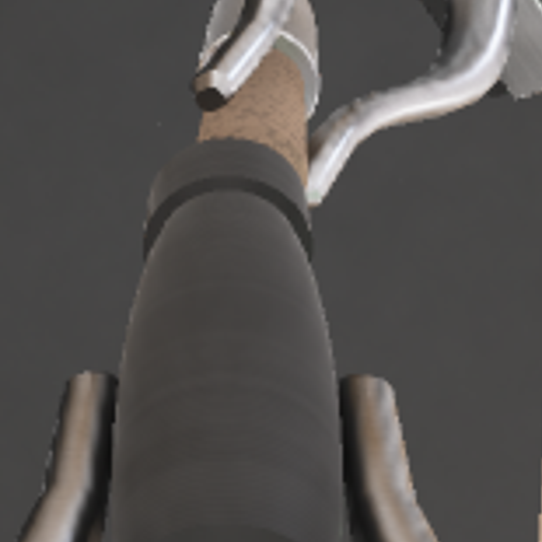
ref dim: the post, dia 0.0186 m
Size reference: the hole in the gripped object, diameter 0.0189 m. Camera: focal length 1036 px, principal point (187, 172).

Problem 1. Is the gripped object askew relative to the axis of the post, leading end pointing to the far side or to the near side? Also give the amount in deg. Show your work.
Leading end at (227, 207)
50 mm back along its center line: (227, 445)
If it were straight, that would be at (201, 421)
The difference has a component of 21.6 px to the far side
At about 7.66 px/mm, that's 21.6 / 7.66 = 2.8 mm
Its rear end leans asin(2.8 / 50) = 3° that way, so its leading end points to the near side
Answer: 3° to the near side
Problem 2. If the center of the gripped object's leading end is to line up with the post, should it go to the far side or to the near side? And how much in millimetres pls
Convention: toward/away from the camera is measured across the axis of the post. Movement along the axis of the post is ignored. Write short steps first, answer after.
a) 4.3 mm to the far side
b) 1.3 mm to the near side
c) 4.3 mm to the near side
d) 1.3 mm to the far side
Leading end at (227, 207), post at (248, 184)
Gap along the axis ≈ 11.5 mm
Pushed straight on, it lands at (231, 174)
Its miss has a component of 7.7 px to the near side
Scale that way ≈ 5.73 px/mm
Offset = 7.7 / 5.73 = 1.3 mm
Answer: d
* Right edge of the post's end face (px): (294, 188)
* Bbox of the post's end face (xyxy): [202, 141, 294, 224]
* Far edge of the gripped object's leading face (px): (220, 272)
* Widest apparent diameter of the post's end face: 92 px
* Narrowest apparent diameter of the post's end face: 83 px
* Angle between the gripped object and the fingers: 0°
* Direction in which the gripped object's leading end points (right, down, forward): [0.04, -0.47, 0.88]
